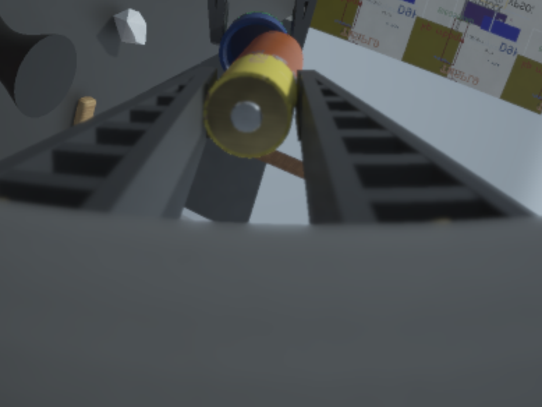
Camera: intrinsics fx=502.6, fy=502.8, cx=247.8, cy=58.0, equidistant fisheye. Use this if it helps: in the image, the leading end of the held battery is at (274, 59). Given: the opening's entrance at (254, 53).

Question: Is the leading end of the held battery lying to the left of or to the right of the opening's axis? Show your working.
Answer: Tip at (274, 59), opening at (254, 53)
Gap along the axis ≈ 12.1 mm
Pushed straight in, it lands at (274, 53)
Its miss has a component of 19.8 px to the right
Scale that way ≈ 2.58 px/mm
Offset = 19.8 / 2.58 = 7.7 mm
Answer: right

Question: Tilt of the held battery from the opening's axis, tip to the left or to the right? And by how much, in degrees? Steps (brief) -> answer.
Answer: Tip at (274, 59)
50 mm back along its center line: (257, 94)
If it were straight, that would be at (274, 95)
The difference has a component of 17.0 px to the left
At about 3.74 px/mm, that's 17.0 / 3.74 = 4.5 mm
Its tail end leans asin(4.5 / 50) = 5° that way, so its tip points to the right
Answer: 5° right

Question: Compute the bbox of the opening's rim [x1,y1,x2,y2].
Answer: [226, 24, 283, 81]

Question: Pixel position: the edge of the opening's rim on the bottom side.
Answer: (254, 81)

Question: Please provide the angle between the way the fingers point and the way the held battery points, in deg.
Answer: 5

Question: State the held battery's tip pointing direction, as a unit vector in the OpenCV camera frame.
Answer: [0.14, -0.18, 0.97]
